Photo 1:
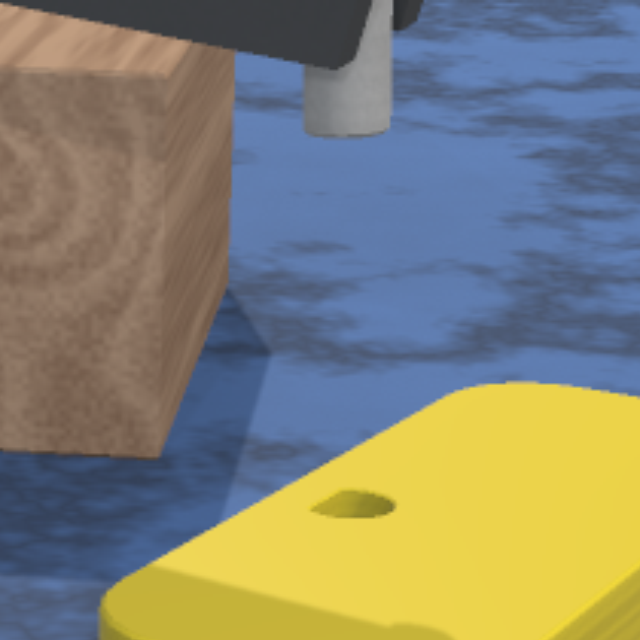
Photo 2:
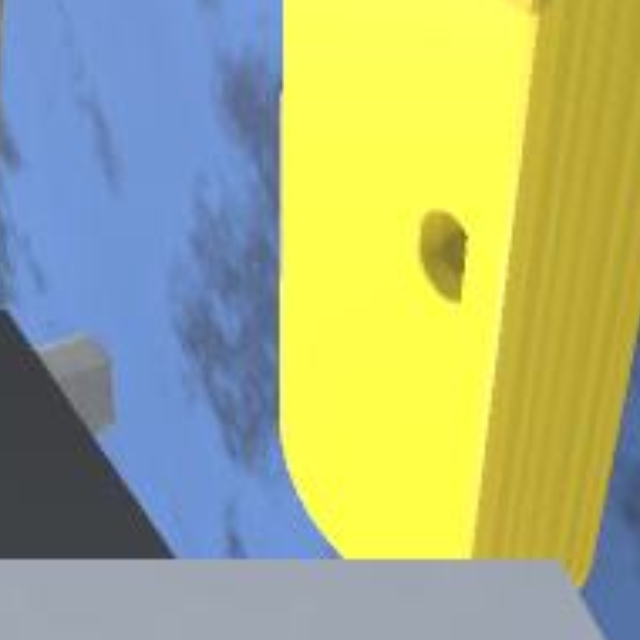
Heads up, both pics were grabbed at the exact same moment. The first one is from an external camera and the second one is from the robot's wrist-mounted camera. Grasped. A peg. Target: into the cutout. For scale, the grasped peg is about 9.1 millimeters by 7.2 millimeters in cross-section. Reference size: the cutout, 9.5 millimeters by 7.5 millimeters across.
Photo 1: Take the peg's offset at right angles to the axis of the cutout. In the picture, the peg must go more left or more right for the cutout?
More right
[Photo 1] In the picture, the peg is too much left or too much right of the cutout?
Too much left
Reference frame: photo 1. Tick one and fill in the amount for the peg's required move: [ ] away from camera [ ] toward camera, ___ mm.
Toward camera, 1 mm
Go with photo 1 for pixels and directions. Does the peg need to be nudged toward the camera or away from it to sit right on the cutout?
Toward it
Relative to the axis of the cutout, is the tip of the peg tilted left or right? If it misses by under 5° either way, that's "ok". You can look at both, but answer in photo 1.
ok
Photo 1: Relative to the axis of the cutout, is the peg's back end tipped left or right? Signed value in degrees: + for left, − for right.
2
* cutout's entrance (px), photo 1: [348, 503]
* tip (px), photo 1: [343, 130]
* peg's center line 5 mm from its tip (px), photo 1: [344, 78]
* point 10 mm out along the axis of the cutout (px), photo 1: [353, 409]
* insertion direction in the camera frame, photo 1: [-0.02, 0.92, 0.40]
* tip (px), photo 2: [102, 379]
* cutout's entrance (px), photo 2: [445, 257]
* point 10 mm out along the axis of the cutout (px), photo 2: [355, 285]
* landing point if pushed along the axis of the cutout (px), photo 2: [461, 267]
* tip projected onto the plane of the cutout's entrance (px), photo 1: [326, 499]
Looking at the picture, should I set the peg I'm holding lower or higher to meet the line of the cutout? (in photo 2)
higher
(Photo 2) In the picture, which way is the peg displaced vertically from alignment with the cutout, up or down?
Down
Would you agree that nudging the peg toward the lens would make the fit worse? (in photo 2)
Yes
